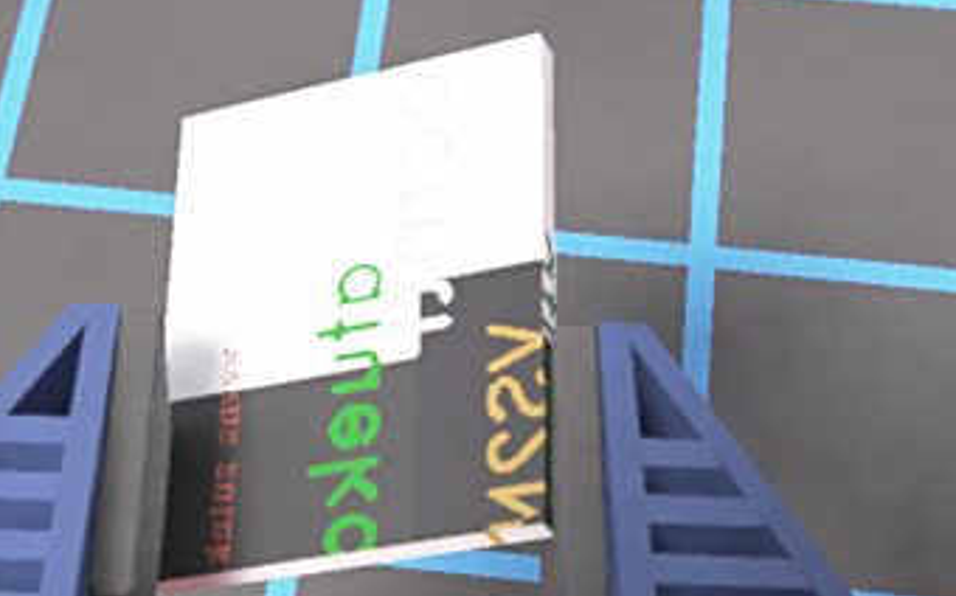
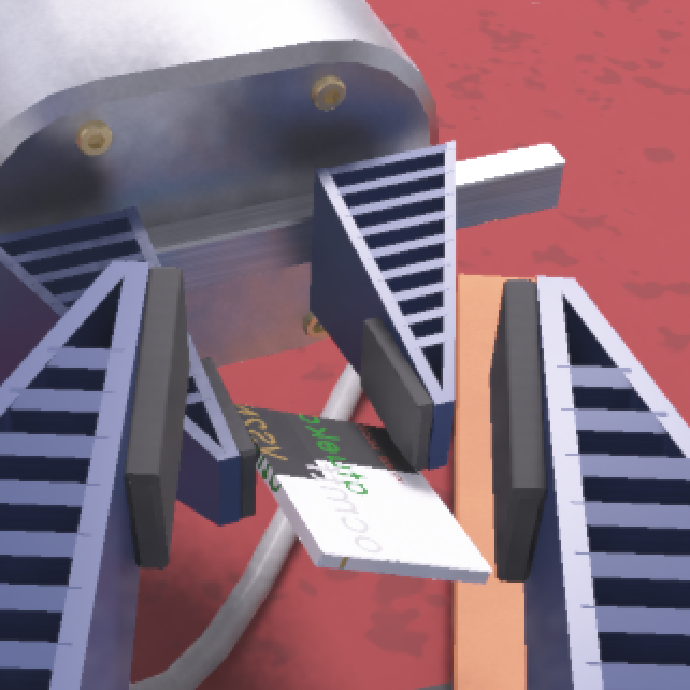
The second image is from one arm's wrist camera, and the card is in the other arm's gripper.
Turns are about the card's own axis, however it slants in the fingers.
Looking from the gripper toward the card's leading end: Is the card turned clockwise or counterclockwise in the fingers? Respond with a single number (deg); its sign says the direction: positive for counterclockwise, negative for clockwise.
+25
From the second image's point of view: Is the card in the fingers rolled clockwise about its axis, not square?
yes
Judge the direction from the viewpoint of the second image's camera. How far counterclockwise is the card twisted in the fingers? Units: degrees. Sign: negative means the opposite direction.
-25
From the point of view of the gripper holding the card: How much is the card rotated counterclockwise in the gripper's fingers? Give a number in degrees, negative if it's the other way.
+25
